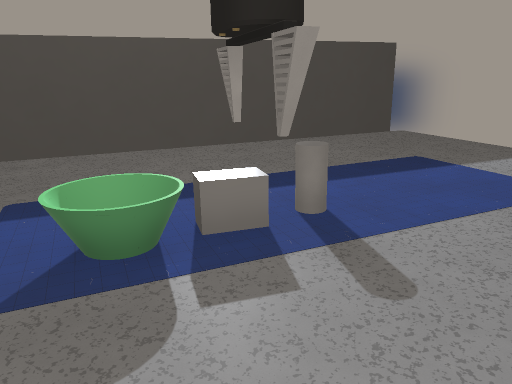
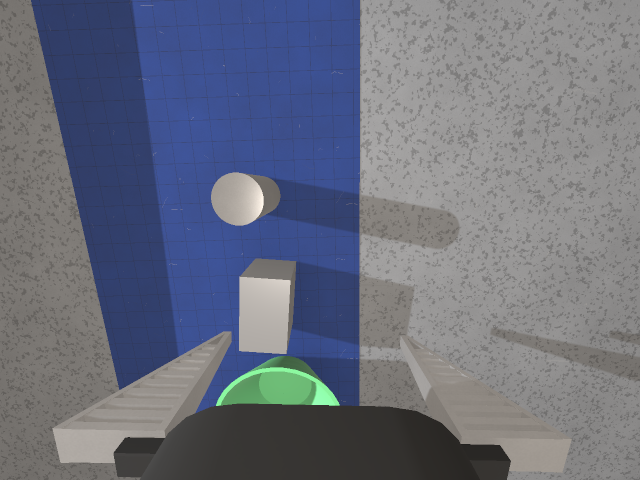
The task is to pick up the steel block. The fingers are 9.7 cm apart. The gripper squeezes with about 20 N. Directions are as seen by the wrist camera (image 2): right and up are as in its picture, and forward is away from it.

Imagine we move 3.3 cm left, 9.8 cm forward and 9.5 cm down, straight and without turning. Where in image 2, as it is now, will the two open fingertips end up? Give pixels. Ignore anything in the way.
[231, 398] and [333, 400]

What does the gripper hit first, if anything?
The bowl

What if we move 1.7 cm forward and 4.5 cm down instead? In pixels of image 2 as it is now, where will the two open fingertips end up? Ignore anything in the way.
[240, 396] and [391, 399]

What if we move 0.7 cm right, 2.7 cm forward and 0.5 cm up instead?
[255, 313] and [398, 317]

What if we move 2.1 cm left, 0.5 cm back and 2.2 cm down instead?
[190, 379] and [364, 383]

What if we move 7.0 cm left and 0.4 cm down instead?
[109, 344] and [279, 348]

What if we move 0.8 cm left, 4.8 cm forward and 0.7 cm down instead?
[242, 321] and [369, 324]

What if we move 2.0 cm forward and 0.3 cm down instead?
[242, 329] and [390, 332]

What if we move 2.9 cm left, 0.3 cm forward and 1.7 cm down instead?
[183, 362] and [349, 366]
